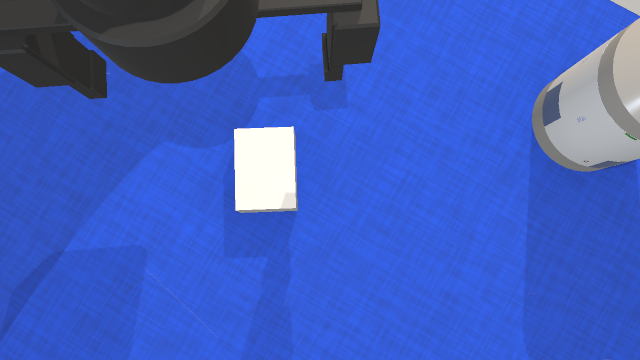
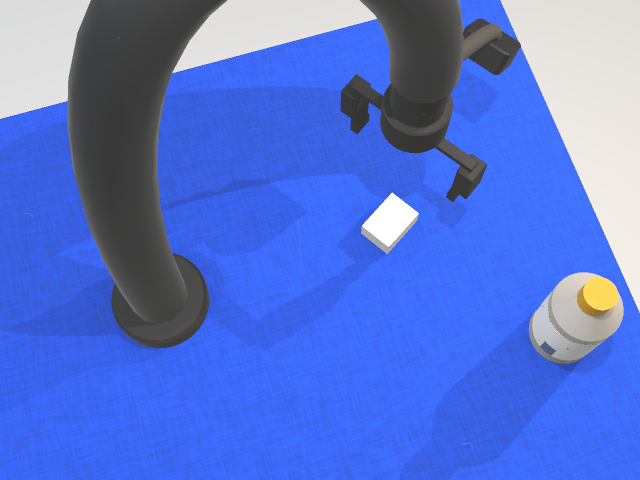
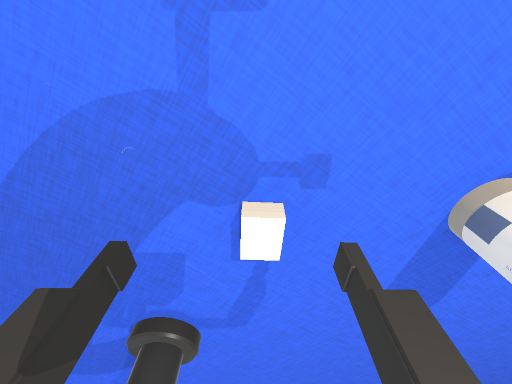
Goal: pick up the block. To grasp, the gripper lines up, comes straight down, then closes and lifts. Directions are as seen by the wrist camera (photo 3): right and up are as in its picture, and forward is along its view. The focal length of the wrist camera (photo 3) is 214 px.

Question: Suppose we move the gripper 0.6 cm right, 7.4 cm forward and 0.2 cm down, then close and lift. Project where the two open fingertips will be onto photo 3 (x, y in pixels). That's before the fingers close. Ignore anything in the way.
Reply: [189, 230] and [310, 231]

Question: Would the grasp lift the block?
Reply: Yes.
